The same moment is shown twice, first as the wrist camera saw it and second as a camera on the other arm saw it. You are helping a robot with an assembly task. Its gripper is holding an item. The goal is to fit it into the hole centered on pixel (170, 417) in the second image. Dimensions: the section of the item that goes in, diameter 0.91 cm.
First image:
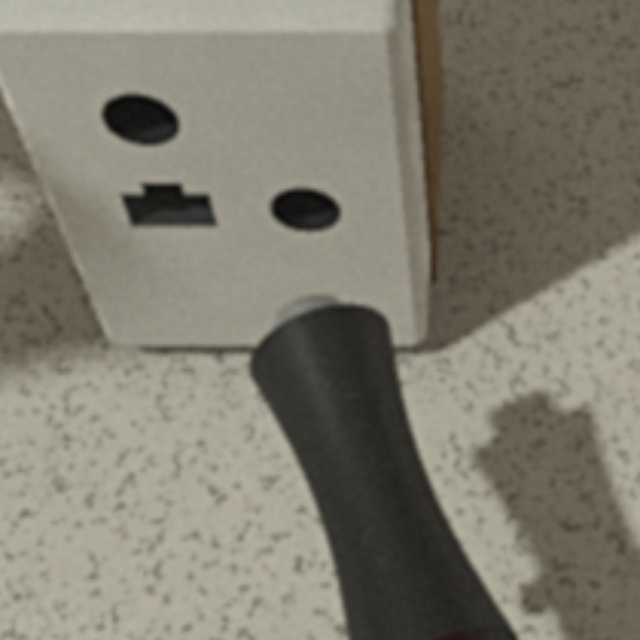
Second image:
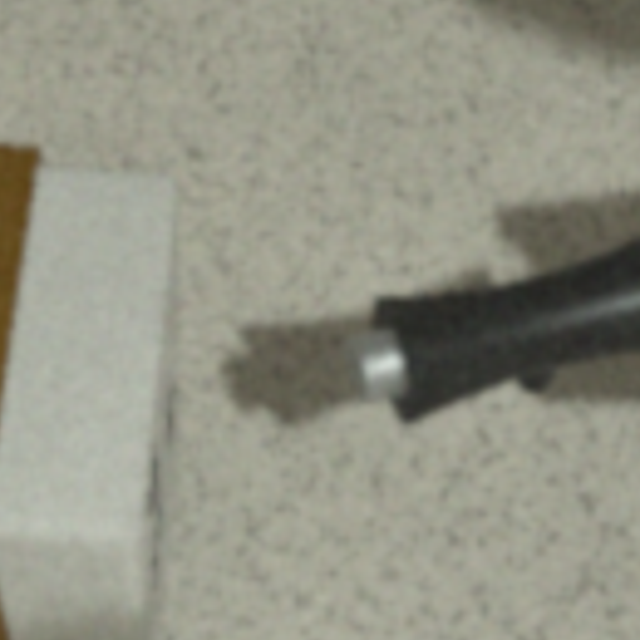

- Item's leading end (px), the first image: [308, 316]
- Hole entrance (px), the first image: [305, 210]
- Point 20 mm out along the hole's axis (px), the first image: [290, 330]
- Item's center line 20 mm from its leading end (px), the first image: [358, 452]
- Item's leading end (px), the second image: [355, 371]
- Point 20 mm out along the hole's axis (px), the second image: [316, 428]
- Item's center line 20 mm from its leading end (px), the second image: [496, 334]
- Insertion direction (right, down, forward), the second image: [-1.00, -0.08, 0.03]
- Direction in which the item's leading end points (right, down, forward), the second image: [-0.96, 0.26, -0.12]
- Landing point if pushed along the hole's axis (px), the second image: [172, 357]
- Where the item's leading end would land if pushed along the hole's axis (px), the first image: [325, 166]

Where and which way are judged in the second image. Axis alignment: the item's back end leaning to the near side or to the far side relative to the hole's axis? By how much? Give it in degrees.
12 degrees to the far side

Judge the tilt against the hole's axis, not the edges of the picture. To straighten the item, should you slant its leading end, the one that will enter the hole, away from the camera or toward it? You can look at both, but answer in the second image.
away

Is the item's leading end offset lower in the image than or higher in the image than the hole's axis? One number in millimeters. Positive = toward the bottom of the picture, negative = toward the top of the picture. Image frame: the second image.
-8.0

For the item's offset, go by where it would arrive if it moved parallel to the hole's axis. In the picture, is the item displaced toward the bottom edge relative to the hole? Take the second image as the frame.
No

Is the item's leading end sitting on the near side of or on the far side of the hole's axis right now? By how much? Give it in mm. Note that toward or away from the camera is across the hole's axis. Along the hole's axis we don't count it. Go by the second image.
6.1 mm to the near side

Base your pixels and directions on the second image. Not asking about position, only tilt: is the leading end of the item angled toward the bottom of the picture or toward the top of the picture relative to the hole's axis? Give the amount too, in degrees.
18 degrees down

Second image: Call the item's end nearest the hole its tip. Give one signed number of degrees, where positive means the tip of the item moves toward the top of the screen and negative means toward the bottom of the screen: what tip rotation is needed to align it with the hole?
18

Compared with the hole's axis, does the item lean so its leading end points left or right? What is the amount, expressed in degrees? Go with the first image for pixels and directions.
21 degrees left
